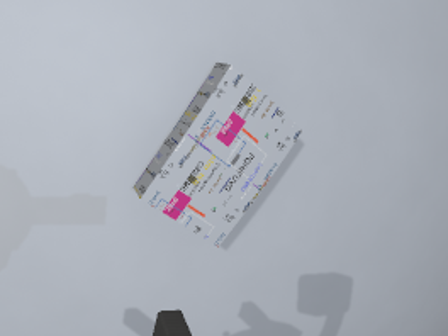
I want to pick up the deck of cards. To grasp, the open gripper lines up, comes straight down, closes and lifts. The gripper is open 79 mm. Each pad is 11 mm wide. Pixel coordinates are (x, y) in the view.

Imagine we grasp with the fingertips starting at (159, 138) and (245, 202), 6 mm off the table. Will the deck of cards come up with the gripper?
Yes
